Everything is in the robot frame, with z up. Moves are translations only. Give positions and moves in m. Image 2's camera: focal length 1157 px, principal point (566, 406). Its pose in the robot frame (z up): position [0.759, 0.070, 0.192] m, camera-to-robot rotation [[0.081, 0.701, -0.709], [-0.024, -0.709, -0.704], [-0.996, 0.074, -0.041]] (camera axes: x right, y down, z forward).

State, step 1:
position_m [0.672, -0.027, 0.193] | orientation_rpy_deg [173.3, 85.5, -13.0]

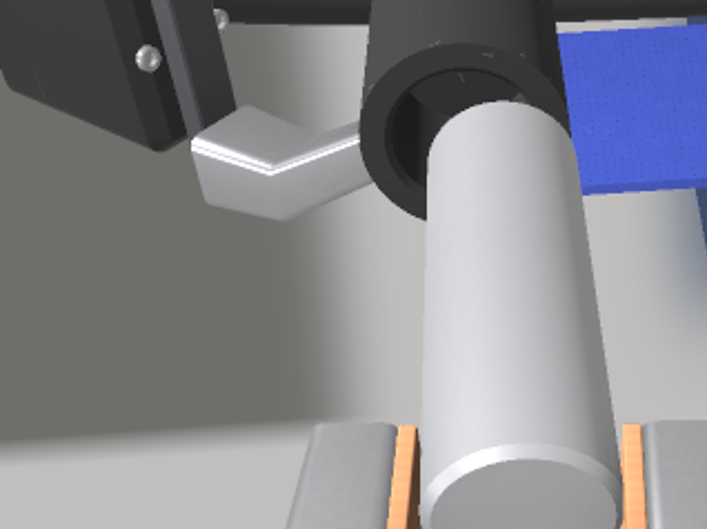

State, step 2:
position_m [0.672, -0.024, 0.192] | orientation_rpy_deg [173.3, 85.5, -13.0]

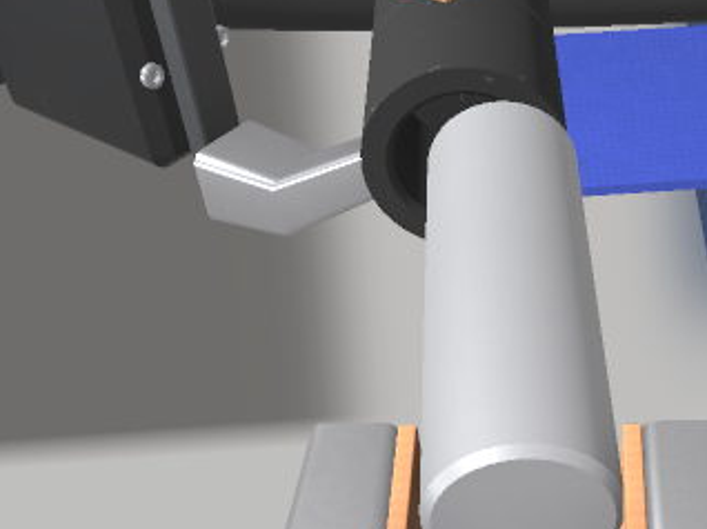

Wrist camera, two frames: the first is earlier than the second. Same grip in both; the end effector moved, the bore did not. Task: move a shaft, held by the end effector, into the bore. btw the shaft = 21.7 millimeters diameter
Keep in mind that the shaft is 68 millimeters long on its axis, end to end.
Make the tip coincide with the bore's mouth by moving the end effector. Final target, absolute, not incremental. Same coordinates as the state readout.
[0.665, -0.028, 0.197]
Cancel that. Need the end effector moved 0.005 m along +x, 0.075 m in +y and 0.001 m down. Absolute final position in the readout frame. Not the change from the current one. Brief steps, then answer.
Now at [0.672, -0.024, 0.192]
Move by [0.005, 0.075, -0.001]
x: 0.672 + 0.005 = 0.677
y: -0.024 + 0.075 = 0.051
z: 0.192 - 0.001 = 0.191
So: [0.677, 0.051, 0.191]
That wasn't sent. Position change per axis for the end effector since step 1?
[0.000, 0.003, -0.001]
